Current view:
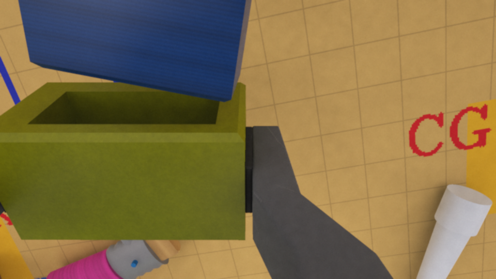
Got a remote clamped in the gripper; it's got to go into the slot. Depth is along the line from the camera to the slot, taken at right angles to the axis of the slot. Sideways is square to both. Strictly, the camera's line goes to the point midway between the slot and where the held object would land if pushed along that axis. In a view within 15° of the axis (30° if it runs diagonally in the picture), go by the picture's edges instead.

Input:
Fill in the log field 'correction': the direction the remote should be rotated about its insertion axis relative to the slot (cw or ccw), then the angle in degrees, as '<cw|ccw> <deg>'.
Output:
ccw 5

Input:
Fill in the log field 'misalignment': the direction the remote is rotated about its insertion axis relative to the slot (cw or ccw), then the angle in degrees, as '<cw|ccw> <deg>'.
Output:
cw 5

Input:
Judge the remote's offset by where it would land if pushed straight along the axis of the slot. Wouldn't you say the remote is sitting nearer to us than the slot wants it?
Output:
Yes

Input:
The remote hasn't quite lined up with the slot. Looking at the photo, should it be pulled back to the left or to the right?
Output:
It should be pulled back to the left.

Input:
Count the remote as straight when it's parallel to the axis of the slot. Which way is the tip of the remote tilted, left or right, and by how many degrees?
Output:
Left, 9 degrees

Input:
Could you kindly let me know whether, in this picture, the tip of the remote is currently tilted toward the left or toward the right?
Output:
The tip is tilted toward the left.

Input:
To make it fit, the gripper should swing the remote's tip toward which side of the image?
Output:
Right
